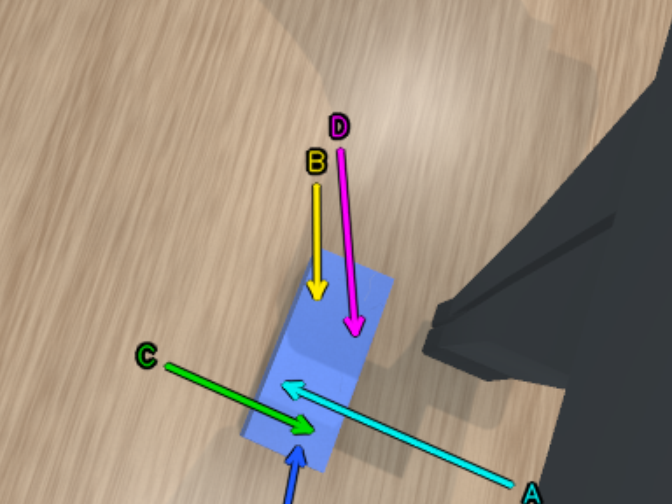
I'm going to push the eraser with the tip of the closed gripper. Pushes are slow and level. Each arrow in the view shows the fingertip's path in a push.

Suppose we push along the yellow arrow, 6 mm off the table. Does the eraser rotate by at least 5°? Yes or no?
No
